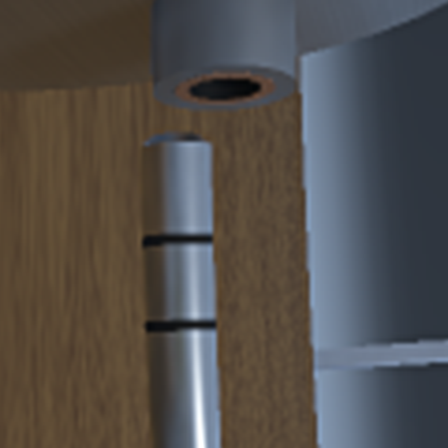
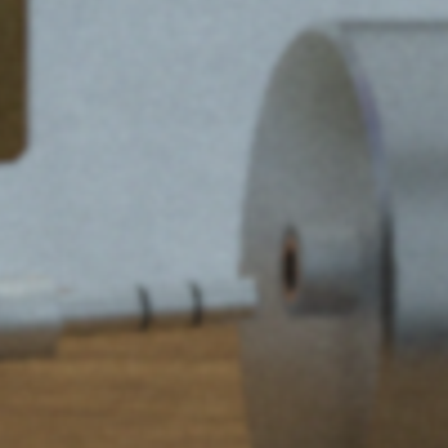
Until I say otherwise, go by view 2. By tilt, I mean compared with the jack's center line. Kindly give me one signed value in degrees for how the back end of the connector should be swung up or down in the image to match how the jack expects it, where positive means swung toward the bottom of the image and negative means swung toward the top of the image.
-4°
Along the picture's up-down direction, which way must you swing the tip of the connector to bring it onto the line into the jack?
Downward
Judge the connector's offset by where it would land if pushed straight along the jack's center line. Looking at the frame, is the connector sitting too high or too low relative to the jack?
Too low
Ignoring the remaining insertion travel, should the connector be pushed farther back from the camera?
No.
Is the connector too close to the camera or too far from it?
Too far
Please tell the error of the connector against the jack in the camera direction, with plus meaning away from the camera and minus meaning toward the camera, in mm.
+2.0 mm
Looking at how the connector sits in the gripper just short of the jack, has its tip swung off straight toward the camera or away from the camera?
Its tip has swung 5° away from the camera.
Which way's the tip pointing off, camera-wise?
Away from the camera.
